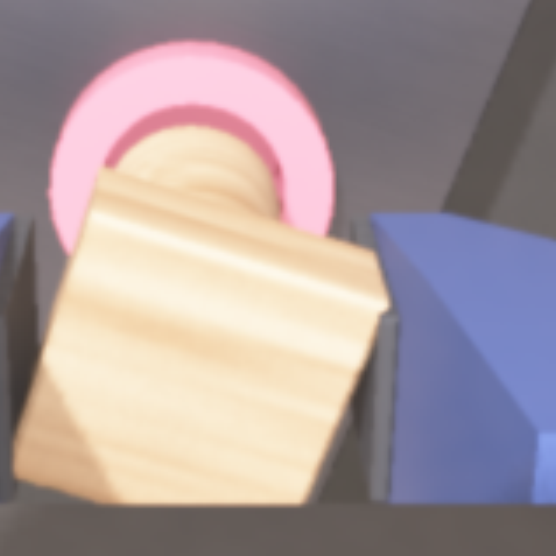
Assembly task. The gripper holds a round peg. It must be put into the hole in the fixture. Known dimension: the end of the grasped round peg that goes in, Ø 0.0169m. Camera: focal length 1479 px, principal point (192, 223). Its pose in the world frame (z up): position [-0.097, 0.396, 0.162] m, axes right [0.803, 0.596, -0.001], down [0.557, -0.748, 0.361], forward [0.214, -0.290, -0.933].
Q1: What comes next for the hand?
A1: It's lined up and straight, so push it straight in.

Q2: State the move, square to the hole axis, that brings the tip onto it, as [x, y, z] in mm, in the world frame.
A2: [0.0, 0.0, 0.0]

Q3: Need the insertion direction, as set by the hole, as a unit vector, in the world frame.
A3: [0.00, 0.00, -1.00]

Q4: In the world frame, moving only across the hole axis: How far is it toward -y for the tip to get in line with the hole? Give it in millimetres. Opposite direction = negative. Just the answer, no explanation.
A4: 0.0

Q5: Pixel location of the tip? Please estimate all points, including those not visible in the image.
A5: (191, 201)

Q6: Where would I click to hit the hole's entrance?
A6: (191, 193)

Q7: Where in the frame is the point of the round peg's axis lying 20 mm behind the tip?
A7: (191, 282)

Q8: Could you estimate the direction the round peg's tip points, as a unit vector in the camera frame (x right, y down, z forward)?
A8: [0.00, -0.36, 0.93]

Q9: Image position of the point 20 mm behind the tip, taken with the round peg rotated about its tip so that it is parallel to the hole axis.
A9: (191, 282)

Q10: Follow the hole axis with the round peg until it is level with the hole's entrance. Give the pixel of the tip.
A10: (191, 193)
